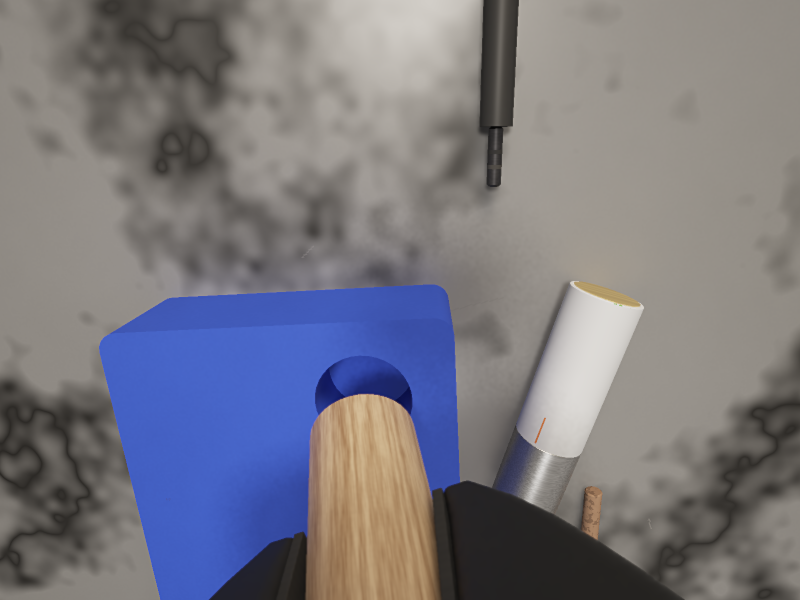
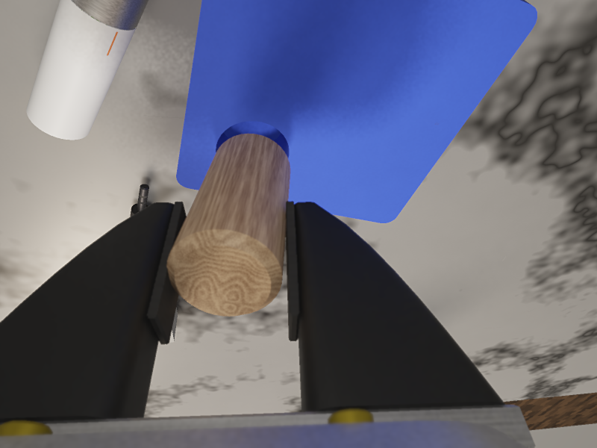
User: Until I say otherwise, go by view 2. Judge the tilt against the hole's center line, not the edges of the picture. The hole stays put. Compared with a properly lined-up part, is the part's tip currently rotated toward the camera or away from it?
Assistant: The tip is rotated 12° away from the camera.

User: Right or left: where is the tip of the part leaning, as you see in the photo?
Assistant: right

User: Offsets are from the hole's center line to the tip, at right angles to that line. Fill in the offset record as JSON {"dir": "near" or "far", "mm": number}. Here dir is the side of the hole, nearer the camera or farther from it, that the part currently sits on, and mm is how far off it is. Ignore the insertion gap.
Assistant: {"dir": "near", "mm": 2}
